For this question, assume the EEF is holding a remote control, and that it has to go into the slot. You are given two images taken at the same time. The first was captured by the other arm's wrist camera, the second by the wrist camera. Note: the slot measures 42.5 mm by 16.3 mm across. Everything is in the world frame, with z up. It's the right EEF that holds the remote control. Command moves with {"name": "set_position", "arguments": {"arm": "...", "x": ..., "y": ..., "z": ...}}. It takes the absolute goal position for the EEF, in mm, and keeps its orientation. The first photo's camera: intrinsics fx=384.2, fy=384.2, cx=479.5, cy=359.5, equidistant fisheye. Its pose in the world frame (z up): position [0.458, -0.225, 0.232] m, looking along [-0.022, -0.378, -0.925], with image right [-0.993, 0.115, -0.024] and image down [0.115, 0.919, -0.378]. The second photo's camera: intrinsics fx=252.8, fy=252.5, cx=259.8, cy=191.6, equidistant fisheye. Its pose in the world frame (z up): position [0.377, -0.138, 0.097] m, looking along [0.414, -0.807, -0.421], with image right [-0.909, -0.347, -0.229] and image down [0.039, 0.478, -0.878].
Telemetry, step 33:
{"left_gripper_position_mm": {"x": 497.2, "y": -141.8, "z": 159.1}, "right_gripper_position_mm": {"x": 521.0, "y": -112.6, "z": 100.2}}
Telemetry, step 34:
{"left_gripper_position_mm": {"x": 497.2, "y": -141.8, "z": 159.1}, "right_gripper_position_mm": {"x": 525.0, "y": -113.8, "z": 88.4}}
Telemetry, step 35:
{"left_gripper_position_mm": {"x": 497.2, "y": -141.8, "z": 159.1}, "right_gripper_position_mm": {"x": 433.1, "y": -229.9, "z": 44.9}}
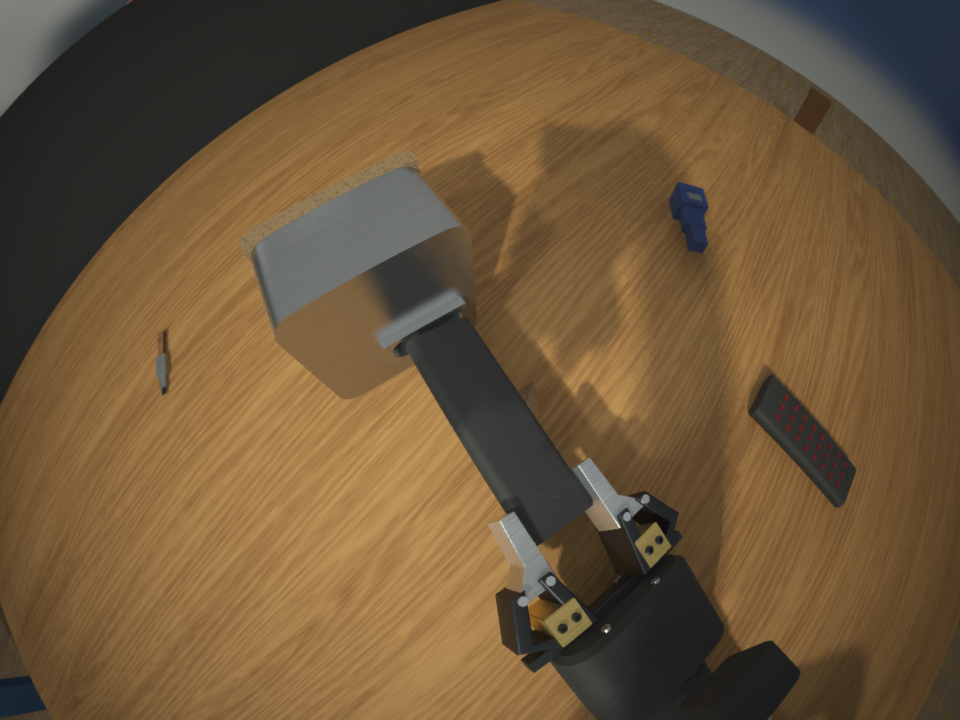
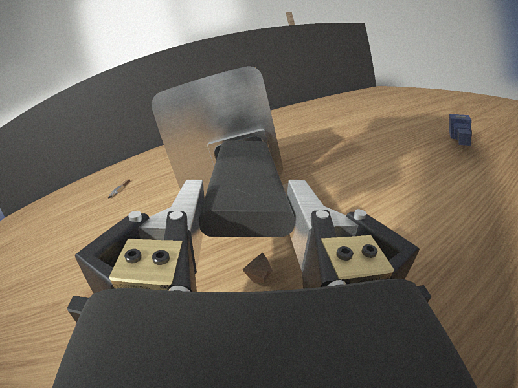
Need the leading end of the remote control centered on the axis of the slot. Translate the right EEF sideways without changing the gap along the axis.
{"name": "set_position", "arguments": {"arm": "right", "x": 437.4, "y": -227.9, "z": 44.0}}
